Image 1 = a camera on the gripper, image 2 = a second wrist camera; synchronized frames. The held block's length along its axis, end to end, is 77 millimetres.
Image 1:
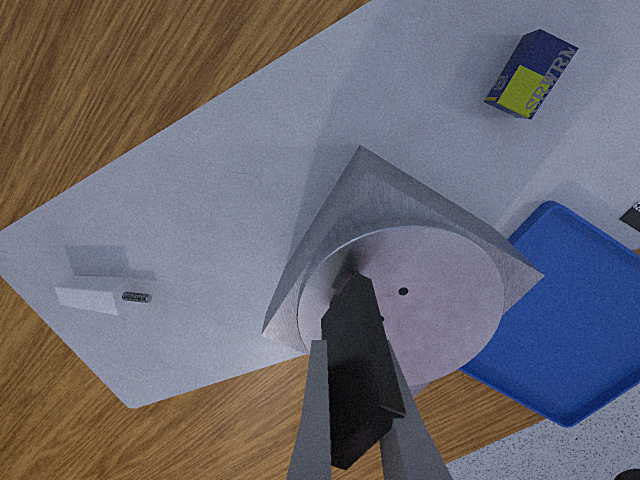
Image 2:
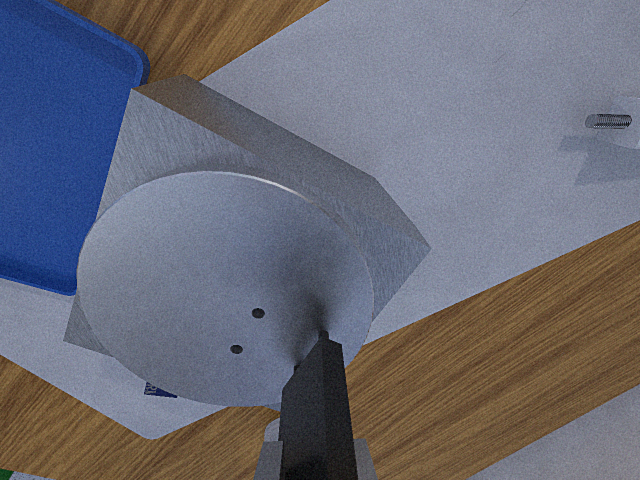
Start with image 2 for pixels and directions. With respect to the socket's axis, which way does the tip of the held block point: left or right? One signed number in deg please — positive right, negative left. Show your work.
Tip at (310, 350)
30 mm back along its center line: (311, 419)
If it were straight, that would be at (311, 419)
The difference has a component of 0.0 px left
At about 2.99 px/mm, that's 0.0 / 2.99 = 0.0 mm
Its rear end leans asin(0.0 / 30) = 0° that way
So: 0
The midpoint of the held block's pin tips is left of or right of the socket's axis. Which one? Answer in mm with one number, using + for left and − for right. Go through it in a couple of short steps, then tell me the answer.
Tip at (310, 350), socket at (247, 332)
Gap along the axis ≈ 0.2 mm
Pushed straight in, it lands at (310, 350)
Its miss has a component of 65.3 px right
Scale that way ≈ 2.46 px/mm
Offset = 65.3 / 2.46 = 26.5 mm
So: -26.5
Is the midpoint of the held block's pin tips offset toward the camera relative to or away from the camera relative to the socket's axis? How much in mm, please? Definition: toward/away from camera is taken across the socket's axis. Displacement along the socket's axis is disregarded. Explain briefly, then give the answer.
Image 2: tip at (310, 350), socket at (247, 332)
Image 1: tip at (344, 289), socket at (391, 305)
Let g be the gap along the axis, d the offset away from image 2's camera, and s the offset to the right in image 2
s ≈ 26.5 mm
In image 2 it looks 2.5 mm out along the axis: 0.7 g + 0.71 d - 0.1 s = 2.5
In image 1 it looks -14.1 mm out along the axis: 0.65 g - 0.67 d - 0.35 s = -14.1
Solving: g = 0.0 mm, d = 7.2 mm
So: Away, 7.2 mm
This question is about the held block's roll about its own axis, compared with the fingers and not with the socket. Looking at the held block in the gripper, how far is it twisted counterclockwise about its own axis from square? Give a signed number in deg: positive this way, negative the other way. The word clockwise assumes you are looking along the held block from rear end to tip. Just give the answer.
-29
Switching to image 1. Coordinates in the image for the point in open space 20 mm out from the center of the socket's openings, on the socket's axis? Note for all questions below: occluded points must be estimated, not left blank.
(399, 332)
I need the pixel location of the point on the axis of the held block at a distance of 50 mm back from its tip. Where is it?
(353, 368)
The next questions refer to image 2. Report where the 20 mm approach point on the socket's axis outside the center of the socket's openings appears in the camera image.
(237, 373)
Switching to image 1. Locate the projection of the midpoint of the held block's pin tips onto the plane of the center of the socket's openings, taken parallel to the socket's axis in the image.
(344, 289)
